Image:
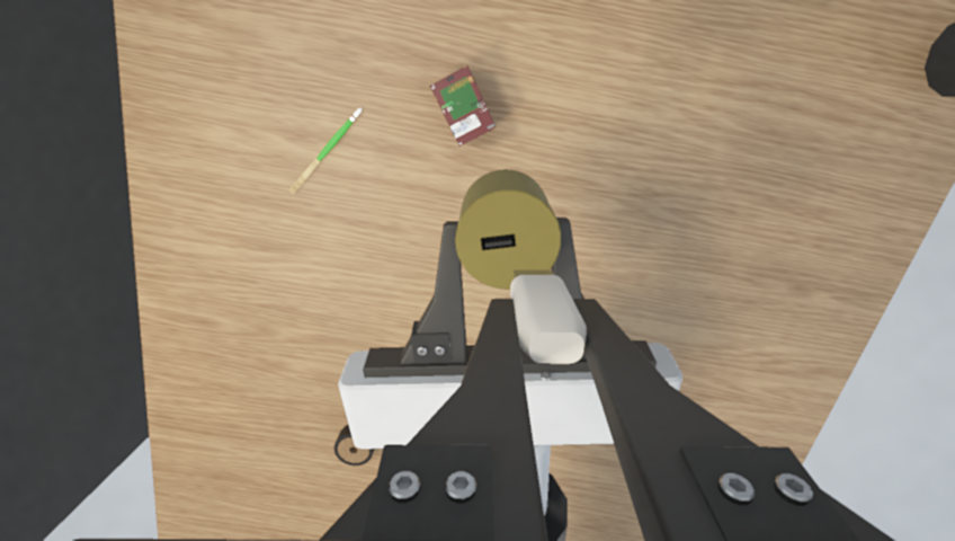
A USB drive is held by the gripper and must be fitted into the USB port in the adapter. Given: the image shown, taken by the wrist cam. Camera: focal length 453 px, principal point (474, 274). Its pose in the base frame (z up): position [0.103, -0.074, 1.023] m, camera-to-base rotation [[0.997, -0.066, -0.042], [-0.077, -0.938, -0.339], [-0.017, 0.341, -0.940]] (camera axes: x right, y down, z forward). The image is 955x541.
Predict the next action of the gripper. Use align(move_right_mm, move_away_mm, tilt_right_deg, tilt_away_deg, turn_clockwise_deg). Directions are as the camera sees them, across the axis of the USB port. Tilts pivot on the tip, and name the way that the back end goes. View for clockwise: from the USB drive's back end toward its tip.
align(-9.6, -4.6, -2, 4, -8)
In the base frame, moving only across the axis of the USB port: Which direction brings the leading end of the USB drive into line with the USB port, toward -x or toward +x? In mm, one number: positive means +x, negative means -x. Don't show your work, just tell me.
-10.0
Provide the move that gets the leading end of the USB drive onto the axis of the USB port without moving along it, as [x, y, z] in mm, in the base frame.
[-10.0, 3.7, 0.1]
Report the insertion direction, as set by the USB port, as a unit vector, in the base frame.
[0.02, 0.06, -1.00]
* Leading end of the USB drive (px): (532, 276)
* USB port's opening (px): (498, 242)
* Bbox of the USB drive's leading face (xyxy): [513, 269, 551, 283]
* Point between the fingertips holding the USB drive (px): (542, 305)
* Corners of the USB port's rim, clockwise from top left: (480, 237), (514, 233), (516, 246), (481, 250)
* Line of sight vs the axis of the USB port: 20 degrees
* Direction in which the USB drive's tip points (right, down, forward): [0.01, -0.33, 0.94]
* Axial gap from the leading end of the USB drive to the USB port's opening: 23.5 mm
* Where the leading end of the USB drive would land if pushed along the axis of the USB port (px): (526, 250)
